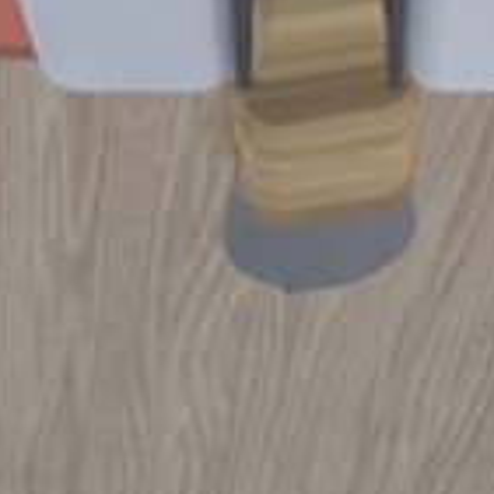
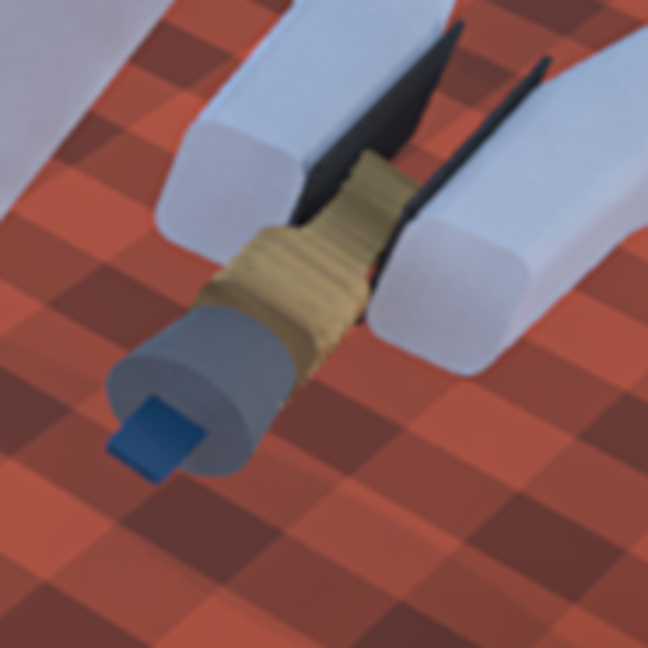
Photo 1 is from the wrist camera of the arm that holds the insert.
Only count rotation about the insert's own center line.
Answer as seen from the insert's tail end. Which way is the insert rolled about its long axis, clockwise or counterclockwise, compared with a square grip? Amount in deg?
counterclockwise, 10°
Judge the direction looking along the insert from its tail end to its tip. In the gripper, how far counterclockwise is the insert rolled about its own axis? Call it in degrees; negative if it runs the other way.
10
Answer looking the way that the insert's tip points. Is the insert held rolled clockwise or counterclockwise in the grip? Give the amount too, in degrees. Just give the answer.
counterclockwise, 10°
